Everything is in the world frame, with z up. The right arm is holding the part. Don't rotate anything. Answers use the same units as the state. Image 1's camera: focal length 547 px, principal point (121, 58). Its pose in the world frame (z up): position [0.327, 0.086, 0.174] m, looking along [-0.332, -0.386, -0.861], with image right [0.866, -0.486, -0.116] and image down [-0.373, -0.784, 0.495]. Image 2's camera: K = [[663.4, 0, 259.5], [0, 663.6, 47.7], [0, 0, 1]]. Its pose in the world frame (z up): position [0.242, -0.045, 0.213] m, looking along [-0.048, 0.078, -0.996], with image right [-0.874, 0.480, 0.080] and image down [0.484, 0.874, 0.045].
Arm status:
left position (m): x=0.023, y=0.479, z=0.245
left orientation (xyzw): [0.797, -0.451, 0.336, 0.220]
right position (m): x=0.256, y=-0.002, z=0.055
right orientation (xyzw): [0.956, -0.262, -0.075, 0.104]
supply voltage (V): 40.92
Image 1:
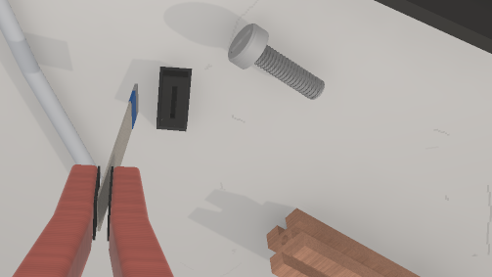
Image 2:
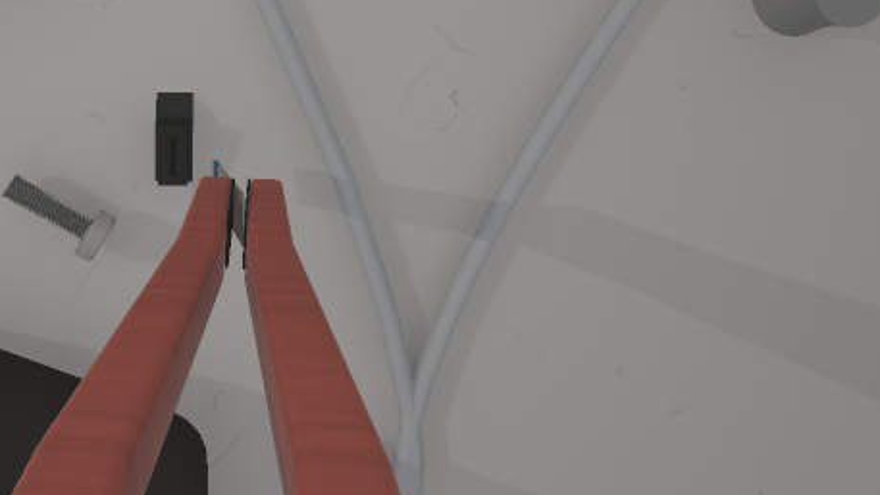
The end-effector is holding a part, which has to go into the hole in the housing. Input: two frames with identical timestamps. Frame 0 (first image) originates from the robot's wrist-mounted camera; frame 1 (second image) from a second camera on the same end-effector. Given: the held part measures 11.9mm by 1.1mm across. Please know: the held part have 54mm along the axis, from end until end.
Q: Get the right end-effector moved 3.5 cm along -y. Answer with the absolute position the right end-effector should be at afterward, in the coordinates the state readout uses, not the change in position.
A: x=0.256, y=-0.037, z=0.055
